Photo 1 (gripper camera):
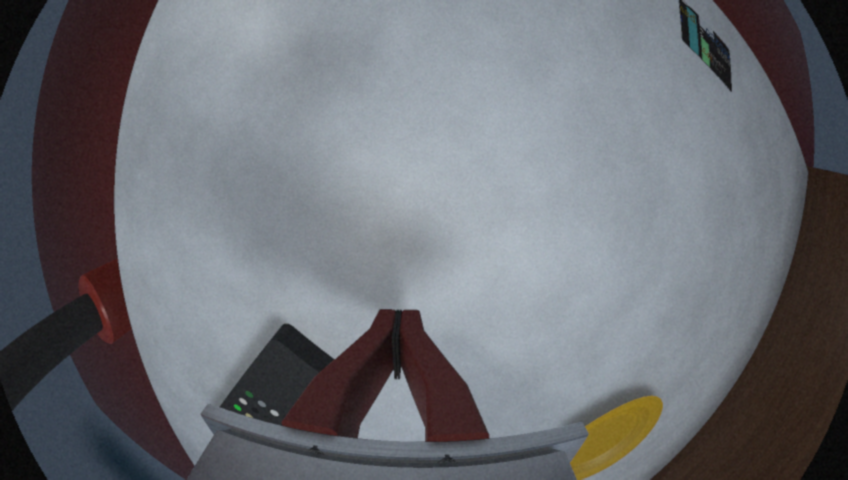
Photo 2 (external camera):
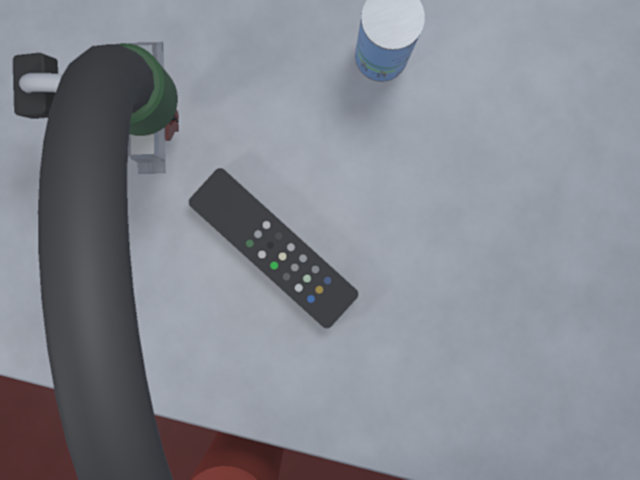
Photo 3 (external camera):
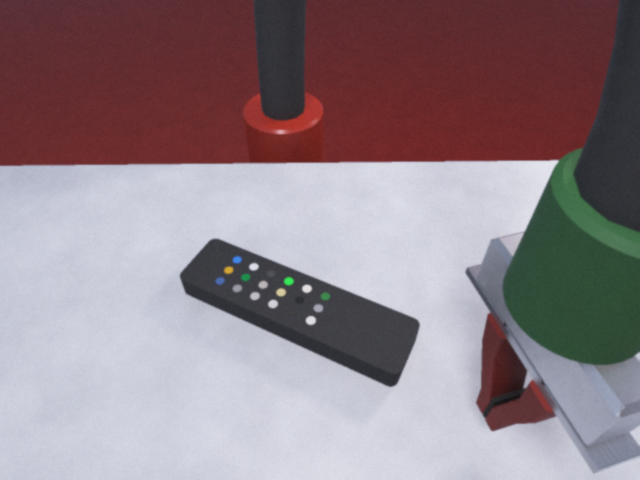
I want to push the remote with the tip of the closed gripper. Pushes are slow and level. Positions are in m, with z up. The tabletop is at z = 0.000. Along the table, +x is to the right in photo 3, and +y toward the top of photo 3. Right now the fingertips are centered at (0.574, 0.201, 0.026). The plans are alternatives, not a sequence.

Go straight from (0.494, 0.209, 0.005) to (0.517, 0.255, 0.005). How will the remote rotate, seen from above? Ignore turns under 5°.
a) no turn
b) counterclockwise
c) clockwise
b

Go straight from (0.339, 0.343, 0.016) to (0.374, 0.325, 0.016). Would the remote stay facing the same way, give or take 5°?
Yes.

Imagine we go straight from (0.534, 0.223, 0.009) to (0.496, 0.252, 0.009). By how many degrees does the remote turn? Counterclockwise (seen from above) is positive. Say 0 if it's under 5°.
0

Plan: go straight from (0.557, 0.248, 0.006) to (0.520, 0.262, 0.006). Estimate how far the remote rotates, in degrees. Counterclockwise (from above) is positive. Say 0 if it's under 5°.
0

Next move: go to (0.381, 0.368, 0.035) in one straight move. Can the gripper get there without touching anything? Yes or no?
Yes

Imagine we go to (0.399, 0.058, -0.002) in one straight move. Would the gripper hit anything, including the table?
Yes

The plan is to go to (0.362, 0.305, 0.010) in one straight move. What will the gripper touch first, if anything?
The remote
